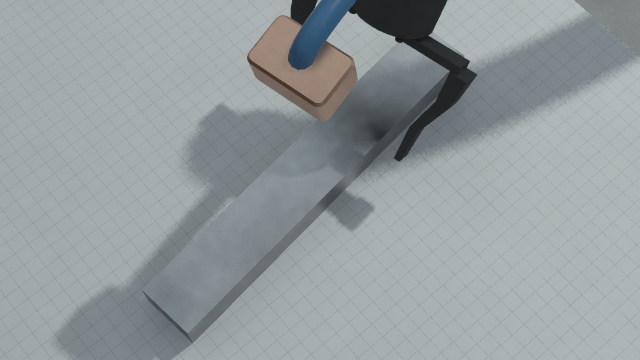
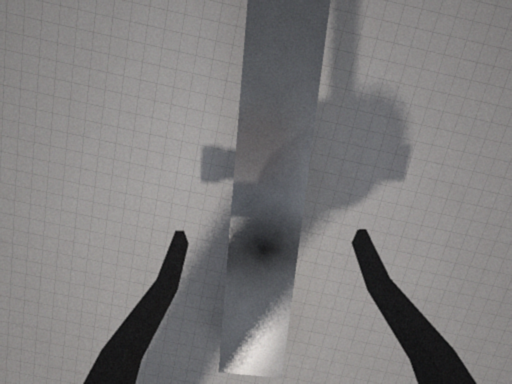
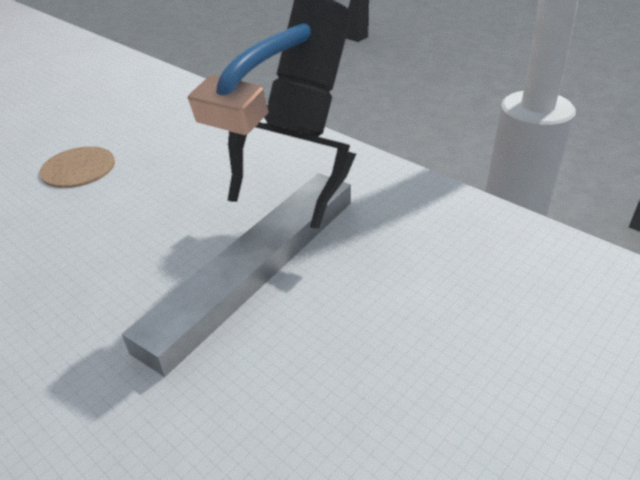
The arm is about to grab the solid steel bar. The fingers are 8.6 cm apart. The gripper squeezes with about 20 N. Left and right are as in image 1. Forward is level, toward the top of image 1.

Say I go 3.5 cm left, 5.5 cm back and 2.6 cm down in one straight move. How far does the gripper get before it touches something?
All the way
